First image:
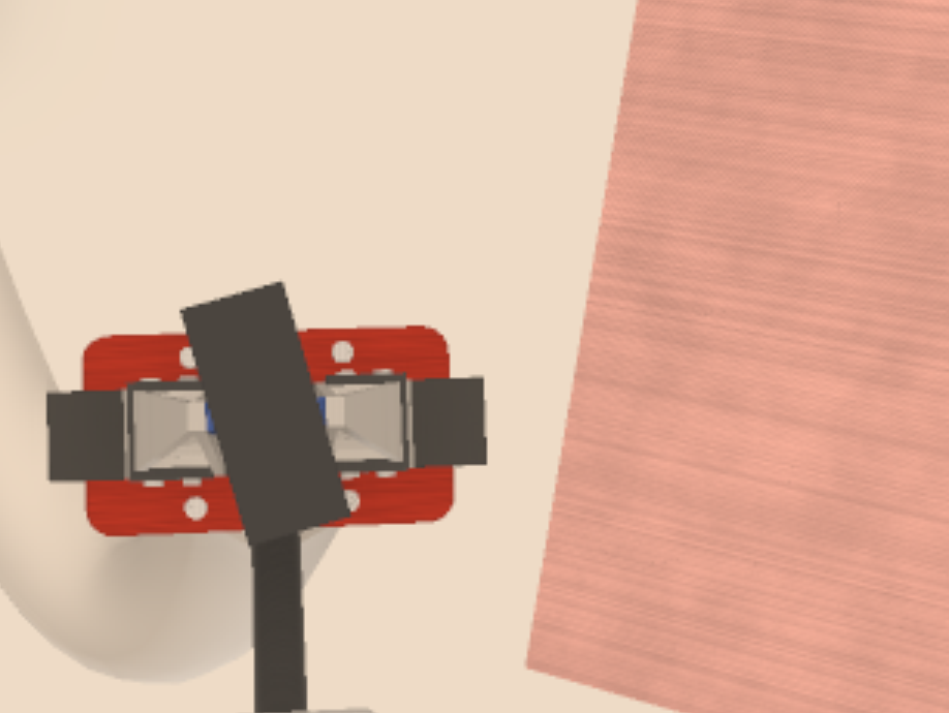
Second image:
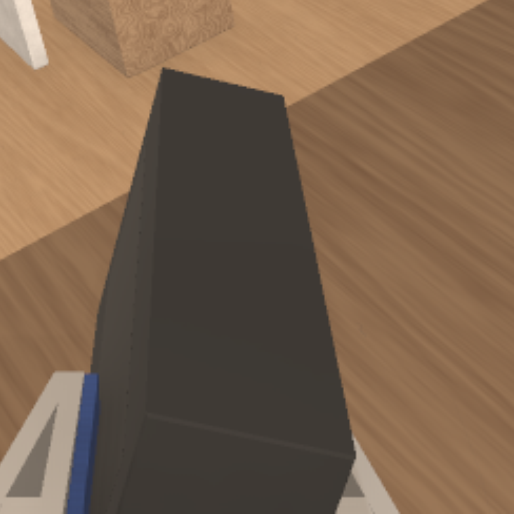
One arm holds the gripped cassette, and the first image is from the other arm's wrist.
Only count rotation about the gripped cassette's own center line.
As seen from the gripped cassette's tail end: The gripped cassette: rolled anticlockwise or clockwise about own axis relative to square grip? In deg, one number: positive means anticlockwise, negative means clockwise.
-14.2
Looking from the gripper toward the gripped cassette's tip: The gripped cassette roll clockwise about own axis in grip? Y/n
yes
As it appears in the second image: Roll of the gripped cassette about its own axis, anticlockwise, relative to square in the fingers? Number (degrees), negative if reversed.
-14.2
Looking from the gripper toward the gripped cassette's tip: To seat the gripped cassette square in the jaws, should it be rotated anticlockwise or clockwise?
anticlockwise
